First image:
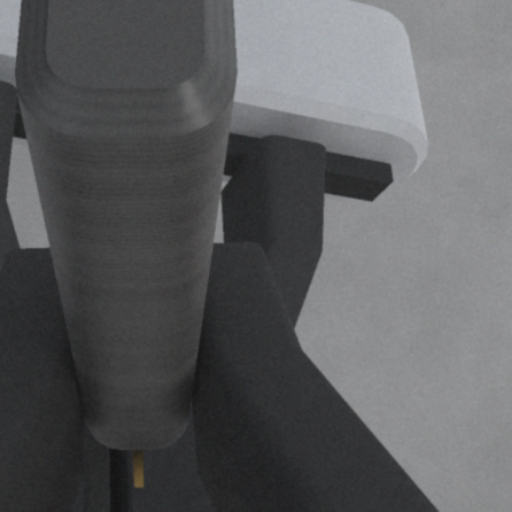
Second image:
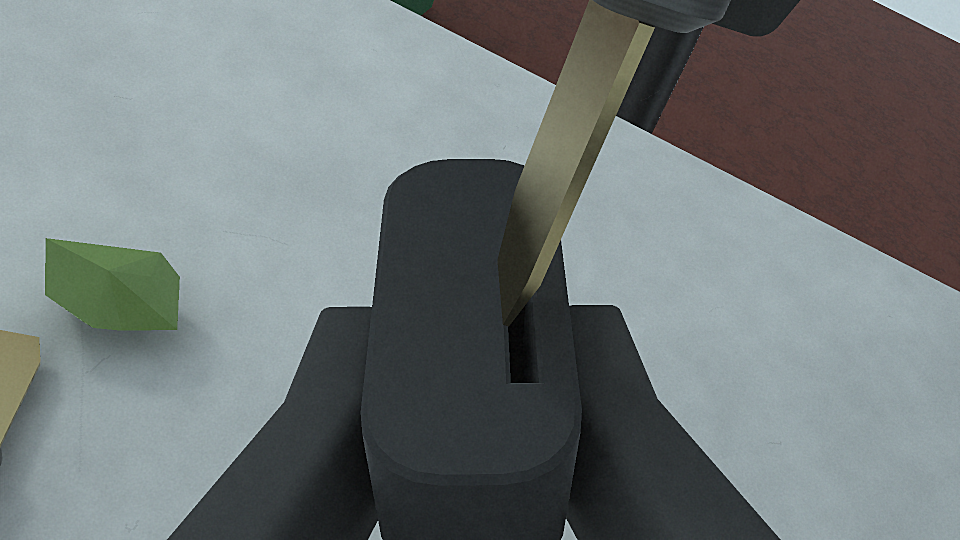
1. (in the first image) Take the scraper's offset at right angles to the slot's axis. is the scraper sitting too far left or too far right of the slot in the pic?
too far right
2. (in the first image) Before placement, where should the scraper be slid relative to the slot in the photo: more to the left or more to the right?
It should be slid more to the left.
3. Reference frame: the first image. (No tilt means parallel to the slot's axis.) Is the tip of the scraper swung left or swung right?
It's swung right.
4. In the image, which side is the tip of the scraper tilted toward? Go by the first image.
Right
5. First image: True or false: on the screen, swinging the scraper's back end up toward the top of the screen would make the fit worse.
False
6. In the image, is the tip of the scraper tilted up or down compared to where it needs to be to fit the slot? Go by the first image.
up
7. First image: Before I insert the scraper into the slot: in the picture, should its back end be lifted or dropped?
Lifted
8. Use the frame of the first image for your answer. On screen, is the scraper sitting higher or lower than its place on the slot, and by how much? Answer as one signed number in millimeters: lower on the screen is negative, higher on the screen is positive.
+1.2 mm
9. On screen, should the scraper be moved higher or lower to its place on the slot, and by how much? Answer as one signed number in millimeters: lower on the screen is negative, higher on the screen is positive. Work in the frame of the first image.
-1.2 mm
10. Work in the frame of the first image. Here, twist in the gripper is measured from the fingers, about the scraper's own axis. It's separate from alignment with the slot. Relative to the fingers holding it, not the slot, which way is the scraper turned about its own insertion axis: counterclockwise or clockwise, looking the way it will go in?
Clockwise
